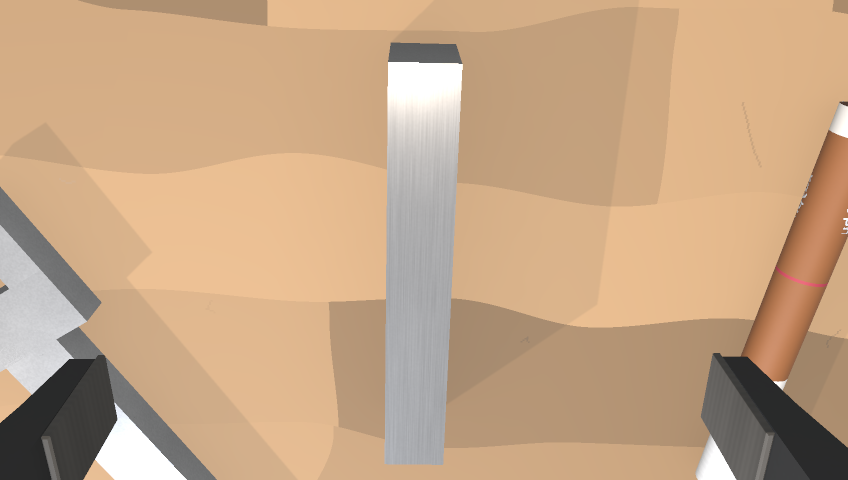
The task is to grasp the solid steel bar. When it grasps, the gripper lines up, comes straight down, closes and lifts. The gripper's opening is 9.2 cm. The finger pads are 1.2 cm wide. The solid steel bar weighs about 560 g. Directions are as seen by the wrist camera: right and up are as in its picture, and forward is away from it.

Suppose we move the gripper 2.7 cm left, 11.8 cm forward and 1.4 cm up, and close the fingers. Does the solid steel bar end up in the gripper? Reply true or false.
true
